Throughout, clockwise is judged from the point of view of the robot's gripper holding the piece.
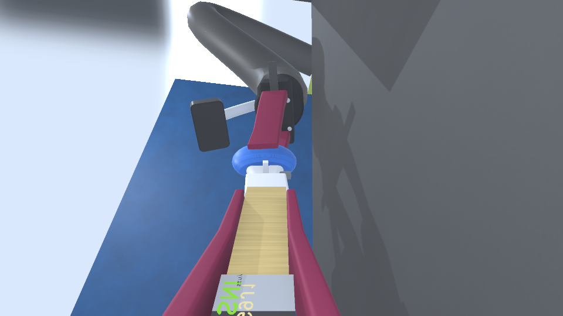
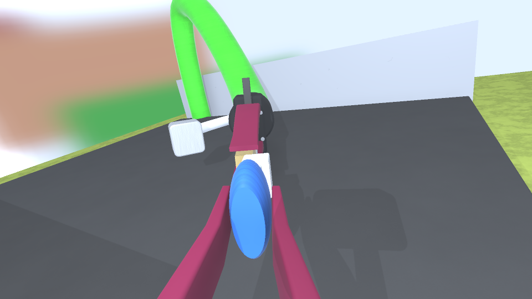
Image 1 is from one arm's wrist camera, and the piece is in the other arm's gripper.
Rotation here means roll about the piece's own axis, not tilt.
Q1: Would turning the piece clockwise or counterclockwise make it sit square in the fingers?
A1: Clockwise
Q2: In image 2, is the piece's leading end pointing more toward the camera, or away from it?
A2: Away
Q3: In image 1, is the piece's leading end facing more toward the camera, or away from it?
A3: Toward
